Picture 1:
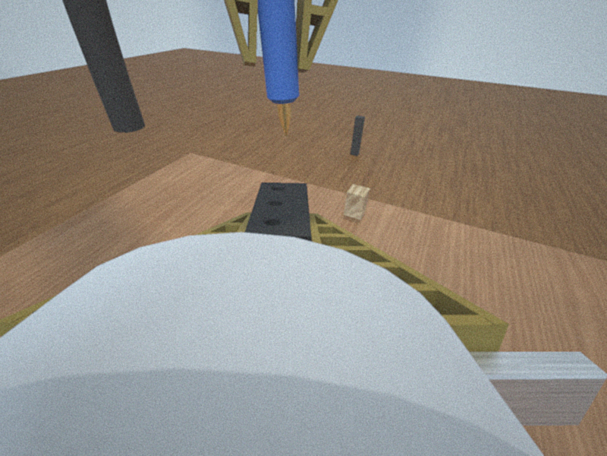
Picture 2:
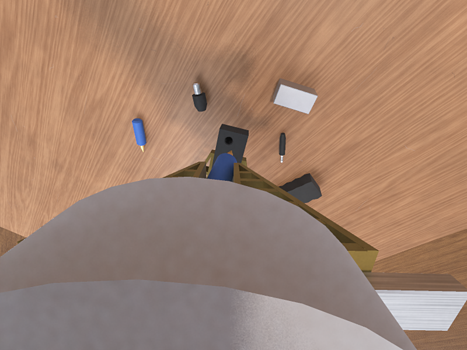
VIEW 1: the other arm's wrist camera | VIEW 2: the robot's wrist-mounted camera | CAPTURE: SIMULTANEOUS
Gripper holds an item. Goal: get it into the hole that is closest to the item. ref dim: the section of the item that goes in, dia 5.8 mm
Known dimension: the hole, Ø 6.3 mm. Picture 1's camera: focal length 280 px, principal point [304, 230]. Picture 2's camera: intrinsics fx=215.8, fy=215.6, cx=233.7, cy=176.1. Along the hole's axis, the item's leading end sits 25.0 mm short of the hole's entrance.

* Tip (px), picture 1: [286, 135]
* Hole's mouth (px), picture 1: [278, 187]
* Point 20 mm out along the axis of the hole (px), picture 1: [277, 147]
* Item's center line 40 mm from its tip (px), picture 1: [277, 28]
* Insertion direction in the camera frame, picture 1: [-0.03, 0.88, 0.48]
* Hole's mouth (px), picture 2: [228, 140]
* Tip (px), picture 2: [231, 150]
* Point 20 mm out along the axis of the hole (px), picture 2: [226, 149]
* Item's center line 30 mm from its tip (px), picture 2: [222, 174]
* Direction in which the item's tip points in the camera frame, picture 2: [0.18, -0.56, 0.81]
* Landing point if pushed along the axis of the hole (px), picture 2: [234, 139]
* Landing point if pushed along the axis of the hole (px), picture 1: [286, 186]

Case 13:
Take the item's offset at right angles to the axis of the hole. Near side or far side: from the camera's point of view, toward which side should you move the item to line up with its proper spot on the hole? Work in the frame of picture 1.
Near side

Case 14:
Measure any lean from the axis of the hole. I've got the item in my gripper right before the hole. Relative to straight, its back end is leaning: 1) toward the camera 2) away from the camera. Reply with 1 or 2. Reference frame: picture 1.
1

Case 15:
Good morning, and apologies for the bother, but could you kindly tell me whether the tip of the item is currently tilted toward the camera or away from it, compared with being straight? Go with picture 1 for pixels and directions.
Away

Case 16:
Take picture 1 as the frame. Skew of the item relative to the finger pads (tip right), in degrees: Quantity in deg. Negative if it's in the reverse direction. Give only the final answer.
10

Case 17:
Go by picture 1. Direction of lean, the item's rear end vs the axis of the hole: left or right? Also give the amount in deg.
Left, 5°

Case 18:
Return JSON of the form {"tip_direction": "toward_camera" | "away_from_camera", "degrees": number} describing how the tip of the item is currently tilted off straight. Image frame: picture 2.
{"tip_direction": "toward_camera", "degrees": 8}

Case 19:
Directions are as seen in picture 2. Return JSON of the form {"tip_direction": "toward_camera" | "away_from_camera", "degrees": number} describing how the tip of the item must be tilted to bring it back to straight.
{"tip_direction": "away_from_camera", "degrees": 8}
